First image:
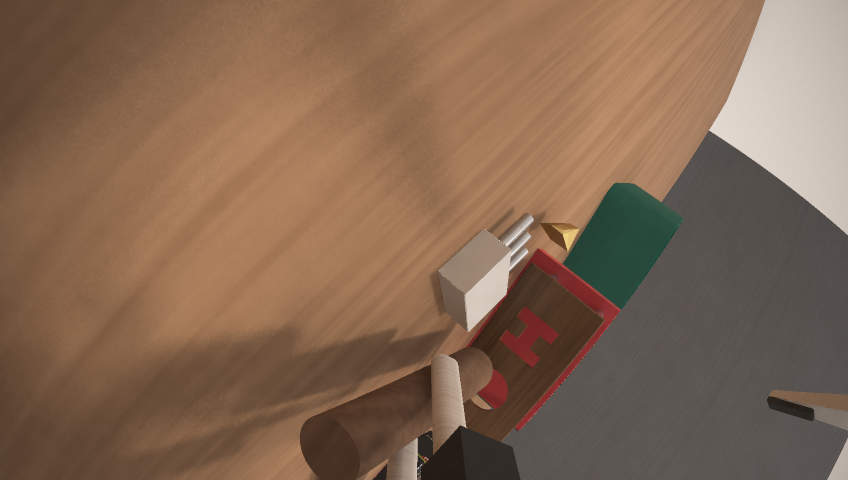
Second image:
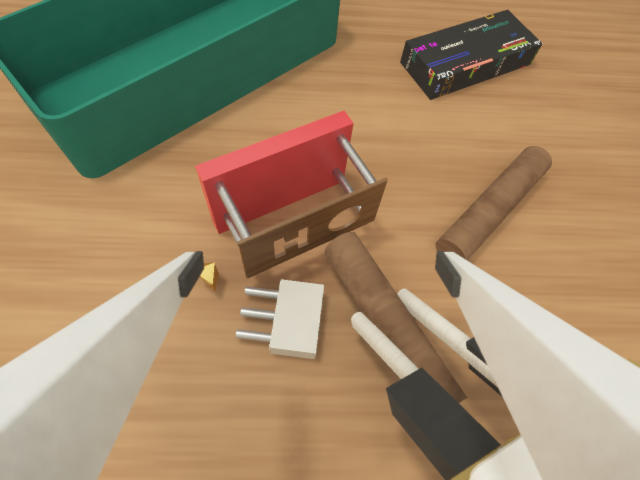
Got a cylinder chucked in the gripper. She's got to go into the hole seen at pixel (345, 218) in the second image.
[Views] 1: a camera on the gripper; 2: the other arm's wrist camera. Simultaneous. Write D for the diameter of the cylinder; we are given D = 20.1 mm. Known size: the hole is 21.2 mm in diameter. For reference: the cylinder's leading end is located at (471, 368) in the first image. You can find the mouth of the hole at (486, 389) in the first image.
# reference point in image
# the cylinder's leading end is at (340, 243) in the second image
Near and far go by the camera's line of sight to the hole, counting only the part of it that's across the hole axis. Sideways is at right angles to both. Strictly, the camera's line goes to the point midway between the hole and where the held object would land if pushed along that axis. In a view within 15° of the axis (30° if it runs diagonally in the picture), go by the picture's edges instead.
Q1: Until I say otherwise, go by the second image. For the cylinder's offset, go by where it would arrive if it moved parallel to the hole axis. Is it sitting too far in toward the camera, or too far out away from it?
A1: Too far out away from it
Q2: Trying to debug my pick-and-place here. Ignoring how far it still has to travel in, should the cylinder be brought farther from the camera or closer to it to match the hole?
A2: Closer
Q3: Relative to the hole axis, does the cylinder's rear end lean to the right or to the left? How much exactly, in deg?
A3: Right, 1.2 degrees
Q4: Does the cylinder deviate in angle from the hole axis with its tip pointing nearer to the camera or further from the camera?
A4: Further
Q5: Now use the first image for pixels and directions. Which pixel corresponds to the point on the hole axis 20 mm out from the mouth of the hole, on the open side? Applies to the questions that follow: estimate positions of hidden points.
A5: (467, 400)
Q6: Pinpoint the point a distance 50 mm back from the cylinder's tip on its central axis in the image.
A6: (417, 401)
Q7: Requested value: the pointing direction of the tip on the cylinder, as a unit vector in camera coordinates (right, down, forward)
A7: [0.47, 0.04, 0.88]
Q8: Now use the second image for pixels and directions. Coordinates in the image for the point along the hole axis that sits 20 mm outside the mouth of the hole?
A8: (364, 248)
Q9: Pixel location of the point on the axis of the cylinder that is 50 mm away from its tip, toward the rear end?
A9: (390, 320)
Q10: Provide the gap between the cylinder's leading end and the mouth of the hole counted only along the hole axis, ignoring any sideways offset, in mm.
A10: 8 mm
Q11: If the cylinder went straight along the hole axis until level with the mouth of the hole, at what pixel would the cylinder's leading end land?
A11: (333, 232)
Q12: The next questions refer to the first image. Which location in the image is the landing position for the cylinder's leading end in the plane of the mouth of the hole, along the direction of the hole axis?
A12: (478, 365)
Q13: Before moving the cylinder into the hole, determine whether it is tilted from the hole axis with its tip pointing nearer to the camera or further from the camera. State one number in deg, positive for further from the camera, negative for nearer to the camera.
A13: +1.5
